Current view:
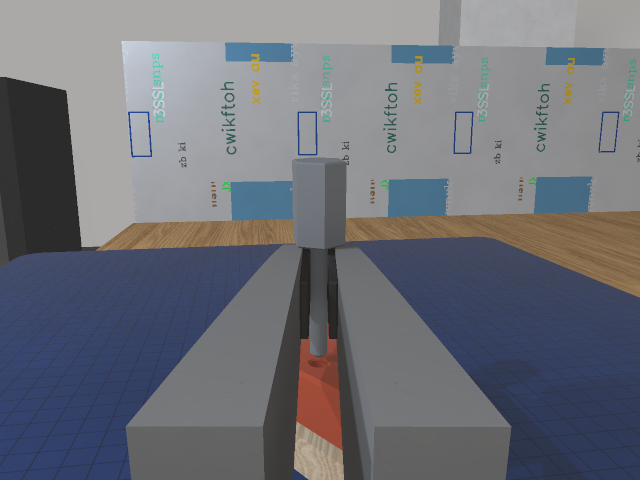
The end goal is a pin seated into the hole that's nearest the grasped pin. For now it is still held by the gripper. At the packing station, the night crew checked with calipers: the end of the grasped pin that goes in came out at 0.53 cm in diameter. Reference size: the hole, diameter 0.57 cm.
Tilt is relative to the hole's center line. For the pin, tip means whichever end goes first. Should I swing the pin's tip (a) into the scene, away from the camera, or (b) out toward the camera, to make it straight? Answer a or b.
b
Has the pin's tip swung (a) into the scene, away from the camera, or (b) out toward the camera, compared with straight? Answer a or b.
a
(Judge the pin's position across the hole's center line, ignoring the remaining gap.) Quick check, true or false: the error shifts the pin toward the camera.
False
